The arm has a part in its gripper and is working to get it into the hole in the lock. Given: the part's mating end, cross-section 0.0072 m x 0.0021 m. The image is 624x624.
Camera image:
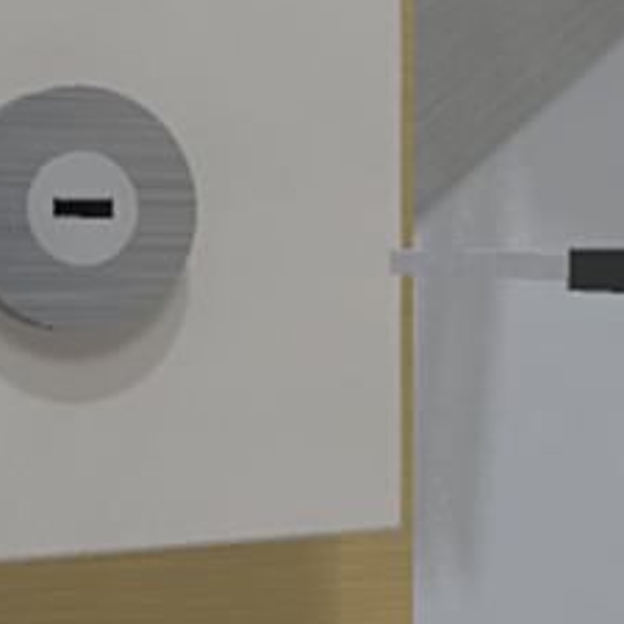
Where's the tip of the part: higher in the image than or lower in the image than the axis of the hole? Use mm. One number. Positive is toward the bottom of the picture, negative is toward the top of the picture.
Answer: 7
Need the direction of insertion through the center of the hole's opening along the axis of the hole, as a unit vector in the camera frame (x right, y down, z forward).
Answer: [-0.50, 0.00, 0.87]
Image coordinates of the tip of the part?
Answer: (400, 261)
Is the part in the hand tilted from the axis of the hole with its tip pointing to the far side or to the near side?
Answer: near side
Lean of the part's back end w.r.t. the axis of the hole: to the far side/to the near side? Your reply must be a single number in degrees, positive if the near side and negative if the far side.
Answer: -9.2
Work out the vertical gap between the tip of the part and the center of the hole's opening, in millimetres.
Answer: 57
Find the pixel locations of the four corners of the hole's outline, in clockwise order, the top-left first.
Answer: (52, 197), (113, 198), (113, 218), (52, 217)
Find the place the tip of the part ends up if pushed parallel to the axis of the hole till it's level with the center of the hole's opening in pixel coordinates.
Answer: (161, 264)
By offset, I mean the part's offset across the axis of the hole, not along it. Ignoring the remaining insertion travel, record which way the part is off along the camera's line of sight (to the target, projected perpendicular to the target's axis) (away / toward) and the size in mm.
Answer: Away, 9 mm
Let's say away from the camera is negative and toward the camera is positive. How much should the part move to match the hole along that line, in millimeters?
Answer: +9 mm
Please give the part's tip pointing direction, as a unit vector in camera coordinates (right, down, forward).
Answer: [-0.63, -0.02, 0.78]
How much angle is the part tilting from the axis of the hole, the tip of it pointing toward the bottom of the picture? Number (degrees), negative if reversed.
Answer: -1.8
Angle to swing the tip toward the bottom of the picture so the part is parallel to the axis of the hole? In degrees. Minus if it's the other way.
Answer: 1.8
